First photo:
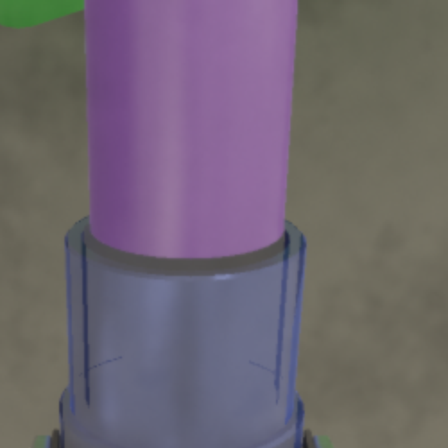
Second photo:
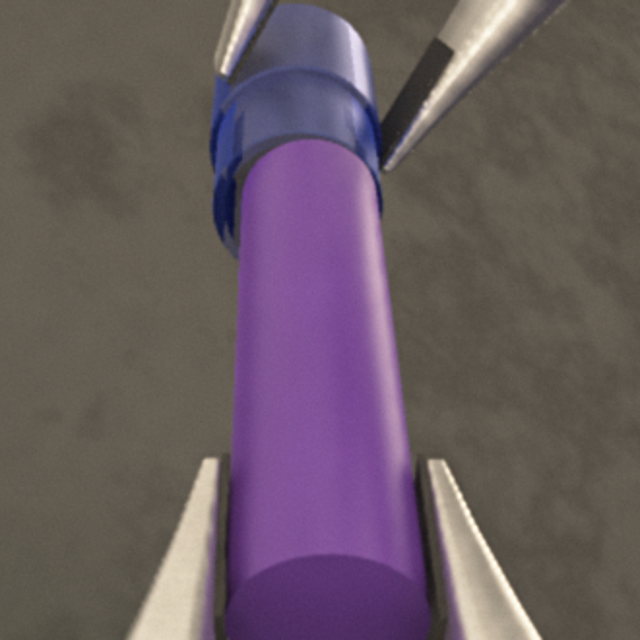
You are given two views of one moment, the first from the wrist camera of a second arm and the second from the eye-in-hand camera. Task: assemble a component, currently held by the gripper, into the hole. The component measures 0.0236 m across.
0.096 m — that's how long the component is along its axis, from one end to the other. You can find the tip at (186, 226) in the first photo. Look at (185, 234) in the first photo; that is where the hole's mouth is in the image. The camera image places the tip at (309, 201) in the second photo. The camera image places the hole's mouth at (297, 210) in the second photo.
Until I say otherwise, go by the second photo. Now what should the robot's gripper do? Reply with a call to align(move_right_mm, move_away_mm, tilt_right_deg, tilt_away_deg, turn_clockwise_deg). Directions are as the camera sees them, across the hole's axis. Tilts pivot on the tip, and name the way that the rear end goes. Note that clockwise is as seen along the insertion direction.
align(-2.1, 3.0, 0, -1, 0)
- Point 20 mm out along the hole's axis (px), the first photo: (189, 70)
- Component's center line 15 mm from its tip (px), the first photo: (188, 101)
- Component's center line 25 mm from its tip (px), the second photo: (312, 280)
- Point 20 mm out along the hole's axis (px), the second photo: (299, 271)
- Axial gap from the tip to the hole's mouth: 2.2 mm
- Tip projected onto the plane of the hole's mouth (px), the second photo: (308, 195)
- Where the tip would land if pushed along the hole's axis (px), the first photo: (186, 244)
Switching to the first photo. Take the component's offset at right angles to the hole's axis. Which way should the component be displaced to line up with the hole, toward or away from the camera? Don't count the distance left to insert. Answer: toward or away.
away
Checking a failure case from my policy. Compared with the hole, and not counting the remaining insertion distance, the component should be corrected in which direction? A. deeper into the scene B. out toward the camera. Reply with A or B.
A
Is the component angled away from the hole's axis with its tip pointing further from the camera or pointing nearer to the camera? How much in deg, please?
Nearer, 1°
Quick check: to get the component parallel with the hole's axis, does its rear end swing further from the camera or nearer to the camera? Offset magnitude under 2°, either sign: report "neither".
neither
